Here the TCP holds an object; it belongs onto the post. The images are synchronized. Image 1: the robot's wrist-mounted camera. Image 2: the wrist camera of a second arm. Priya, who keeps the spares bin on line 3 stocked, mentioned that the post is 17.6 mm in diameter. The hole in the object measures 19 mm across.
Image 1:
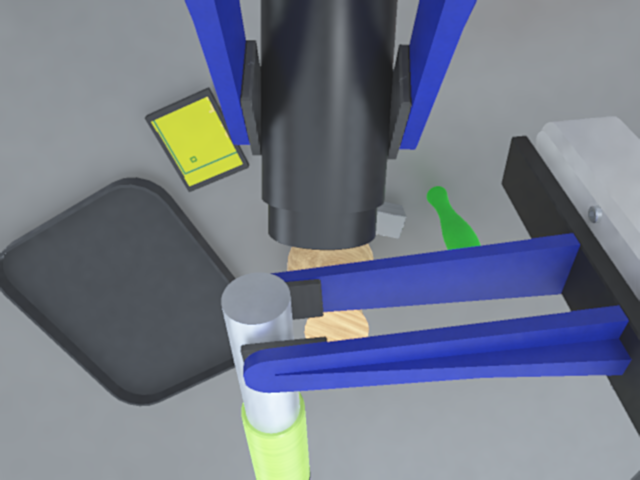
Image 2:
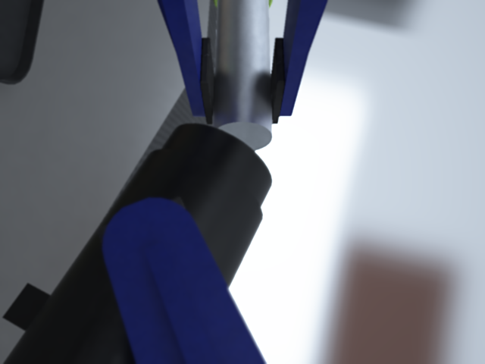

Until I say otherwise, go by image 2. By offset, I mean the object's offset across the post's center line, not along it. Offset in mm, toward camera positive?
17.5 mm

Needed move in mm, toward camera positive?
-17.5 mm

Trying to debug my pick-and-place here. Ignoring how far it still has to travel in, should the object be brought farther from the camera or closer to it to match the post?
Farther

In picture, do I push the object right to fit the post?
Yes

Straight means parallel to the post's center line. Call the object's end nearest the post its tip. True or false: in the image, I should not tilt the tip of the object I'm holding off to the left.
False

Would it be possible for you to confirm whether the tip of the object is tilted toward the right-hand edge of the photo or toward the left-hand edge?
It is tilted toward the right-hand edge.

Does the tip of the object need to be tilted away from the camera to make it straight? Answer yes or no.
no

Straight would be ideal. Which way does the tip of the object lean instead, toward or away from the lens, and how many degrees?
Away from the lens, 4.2°
